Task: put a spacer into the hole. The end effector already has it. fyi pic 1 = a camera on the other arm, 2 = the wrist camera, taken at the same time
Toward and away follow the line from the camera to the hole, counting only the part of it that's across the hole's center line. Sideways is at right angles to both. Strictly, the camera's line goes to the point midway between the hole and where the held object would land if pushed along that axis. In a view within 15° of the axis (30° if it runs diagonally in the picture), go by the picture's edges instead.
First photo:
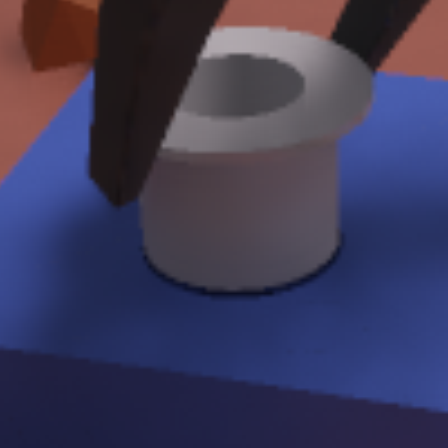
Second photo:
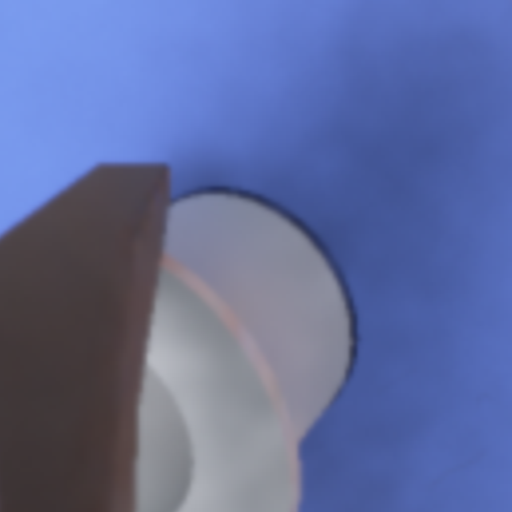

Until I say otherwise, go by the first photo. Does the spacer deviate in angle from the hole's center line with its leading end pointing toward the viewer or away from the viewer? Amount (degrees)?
away, 0.1°
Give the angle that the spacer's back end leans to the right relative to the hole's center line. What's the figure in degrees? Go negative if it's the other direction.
-0.1
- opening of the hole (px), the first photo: (242, 241)
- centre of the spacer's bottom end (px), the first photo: (241, 235)
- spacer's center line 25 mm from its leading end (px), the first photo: (234, 108)
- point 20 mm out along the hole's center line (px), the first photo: (237, 141)
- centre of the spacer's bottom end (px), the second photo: (234, 313)
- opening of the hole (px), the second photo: (239, 308)
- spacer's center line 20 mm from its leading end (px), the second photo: (150, 387)
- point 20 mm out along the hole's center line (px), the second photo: (156, 380)
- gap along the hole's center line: 1.3 mm
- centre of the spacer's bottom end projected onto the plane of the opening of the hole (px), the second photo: (239, 309)
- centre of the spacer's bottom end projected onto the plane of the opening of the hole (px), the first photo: (241, 242)
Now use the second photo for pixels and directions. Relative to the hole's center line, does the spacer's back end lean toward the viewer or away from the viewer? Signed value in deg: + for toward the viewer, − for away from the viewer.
-0.1
